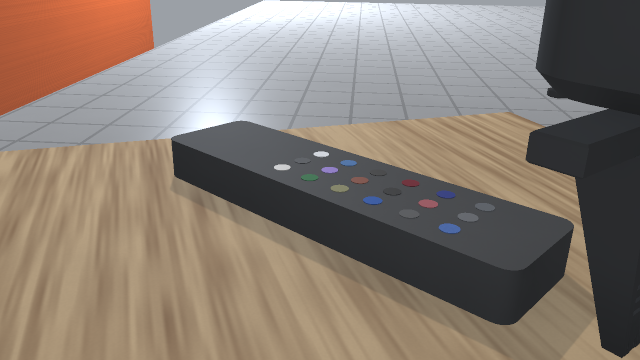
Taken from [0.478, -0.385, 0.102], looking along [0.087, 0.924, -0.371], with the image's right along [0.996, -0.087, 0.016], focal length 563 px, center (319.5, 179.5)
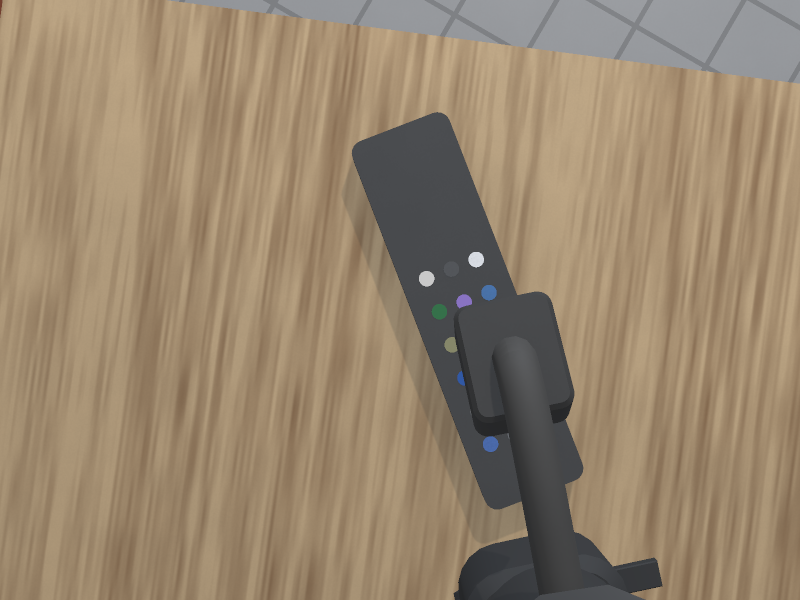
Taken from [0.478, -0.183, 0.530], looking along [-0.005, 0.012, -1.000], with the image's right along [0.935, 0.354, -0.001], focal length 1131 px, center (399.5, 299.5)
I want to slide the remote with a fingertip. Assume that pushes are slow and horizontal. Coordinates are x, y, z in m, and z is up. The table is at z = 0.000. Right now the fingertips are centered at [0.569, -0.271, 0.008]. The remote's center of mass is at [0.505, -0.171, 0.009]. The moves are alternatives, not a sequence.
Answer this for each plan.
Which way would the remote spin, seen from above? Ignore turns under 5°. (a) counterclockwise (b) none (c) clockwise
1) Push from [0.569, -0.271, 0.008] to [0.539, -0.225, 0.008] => b
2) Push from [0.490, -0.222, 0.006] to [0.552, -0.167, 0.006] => a
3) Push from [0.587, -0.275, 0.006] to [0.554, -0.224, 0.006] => b
